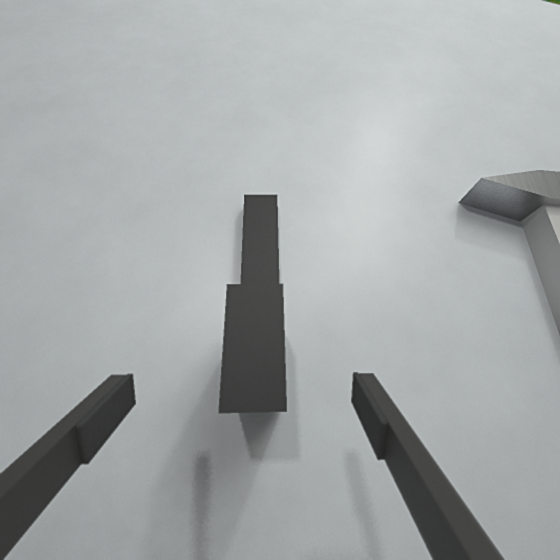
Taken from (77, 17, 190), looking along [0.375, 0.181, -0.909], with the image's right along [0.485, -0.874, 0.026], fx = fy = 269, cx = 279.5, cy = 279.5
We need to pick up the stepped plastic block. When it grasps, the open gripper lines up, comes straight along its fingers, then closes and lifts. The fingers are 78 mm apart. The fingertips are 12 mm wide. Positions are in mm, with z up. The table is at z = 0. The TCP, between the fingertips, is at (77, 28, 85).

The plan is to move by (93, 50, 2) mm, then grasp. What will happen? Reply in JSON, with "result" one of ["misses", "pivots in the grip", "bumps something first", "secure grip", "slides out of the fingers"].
{"result": "misses"}

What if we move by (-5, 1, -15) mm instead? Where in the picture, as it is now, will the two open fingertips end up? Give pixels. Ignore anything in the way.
(140, 401) and (333, 399)

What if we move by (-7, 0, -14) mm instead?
(139, 406) and (335, 404)

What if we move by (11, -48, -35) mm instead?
(267, 423) and (434, 421)
